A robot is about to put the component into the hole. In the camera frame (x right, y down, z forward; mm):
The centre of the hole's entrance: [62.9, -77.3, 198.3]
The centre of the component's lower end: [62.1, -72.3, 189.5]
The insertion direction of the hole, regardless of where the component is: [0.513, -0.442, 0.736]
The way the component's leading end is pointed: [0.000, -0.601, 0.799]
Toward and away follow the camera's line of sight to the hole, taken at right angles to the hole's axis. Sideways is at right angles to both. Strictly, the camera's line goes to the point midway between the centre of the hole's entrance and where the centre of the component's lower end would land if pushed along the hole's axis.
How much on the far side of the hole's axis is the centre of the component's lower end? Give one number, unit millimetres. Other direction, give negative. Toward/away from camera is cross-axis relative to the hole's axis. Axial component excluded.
-3.8
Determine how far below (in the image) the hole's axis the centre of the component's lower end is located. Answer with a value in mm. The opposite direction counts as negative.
+2.4
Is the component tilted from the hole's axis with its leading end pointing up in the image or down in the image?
up
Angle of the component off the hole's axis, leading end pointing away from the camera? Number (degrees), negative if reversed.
+23
